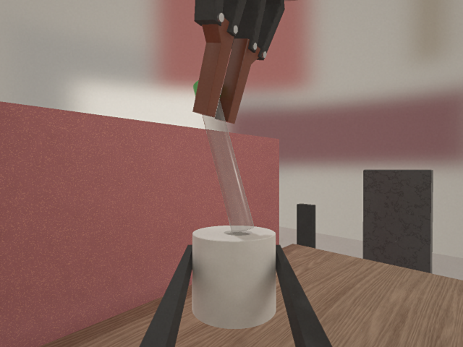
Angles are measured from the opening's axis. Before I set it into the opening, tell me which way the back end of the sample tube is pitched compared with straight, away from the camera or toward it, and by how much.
Away from the camera by 10°
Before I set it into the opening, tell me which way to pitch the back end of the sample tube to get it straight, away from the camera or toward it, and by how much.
Toward the camera by 10°
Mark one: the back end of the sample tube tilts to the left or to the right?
left
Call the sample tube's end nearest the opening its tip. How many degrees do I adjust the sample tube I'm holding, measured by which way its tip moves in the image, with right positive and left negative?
-15°
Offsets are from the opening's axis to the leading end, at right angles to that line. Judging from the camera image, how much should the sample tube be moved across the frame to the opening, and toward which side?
3 mm toward the left
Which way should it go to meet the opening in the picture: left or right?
Left
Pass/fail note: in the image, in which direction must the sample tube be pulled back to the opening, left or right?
Left
